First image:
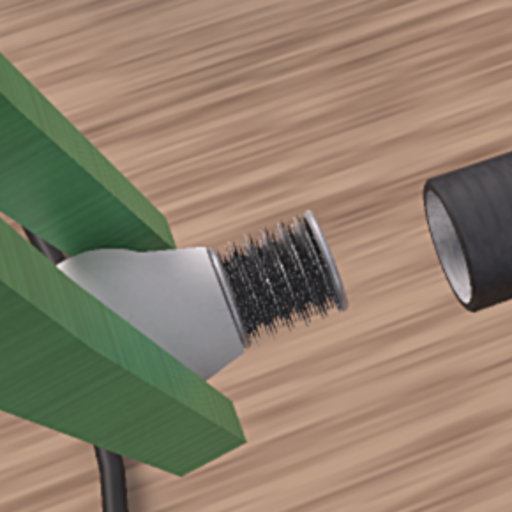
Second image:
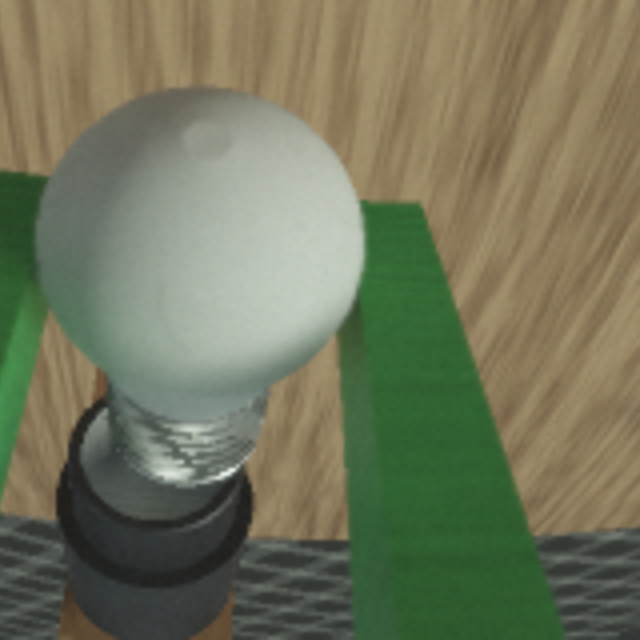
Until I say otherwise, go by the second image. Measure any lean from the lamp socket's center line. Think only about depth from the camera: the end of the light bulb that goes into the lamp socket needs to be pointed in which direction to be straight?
Away from the camera

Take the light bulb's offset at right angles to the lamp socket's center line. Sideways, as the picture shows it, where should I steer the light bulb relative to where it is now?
Further left

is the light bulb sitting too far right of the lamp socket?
yes

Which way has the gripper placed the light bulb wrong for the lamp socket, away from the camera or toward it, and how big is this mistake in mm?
Toward the camera, 2.4 mm.

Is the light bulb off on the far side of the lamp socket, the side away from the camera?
No
